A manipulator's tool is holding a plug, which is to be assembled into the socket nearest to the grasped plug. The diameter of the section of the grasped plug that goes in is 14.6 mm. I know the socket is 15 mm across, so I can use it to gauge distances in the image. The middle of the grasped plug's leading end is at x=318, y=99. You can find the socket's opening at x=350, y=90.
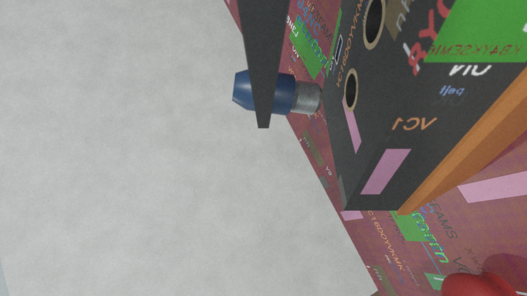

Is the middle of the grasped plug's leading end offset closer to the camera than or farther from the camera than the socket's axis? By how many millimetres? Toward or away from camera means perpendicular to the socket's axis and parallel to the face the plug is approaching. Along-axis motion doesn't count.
4.7 mm farther
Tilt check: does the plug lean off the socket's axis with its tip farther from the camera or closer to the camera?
farther
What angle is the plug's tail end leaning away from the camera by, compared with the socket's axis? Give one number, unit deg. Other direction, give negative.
-7
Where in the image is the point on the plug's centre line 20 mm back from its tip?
x=276, y=93
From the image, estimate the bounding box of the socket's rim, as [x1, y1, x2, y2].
[345, 73, 356, 107]
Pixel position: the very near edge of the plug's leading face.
x=322, y=100
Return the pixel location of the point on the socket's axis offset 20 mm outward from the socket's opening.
x=305, y=90
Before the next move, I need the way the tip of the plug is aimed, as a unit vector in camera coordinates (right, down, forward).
[0.98, 0.12, 0.15]
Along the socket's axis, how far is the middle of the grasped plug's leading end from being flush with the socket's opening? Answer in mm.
13.1 mm
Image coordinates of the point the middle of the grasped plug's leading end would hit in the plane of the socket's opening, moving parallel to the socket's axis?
x=346, y=99
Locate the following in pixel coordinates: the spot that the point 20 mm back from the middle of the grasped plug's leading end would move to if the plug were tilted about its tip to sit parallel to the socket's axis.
x=275, y=99
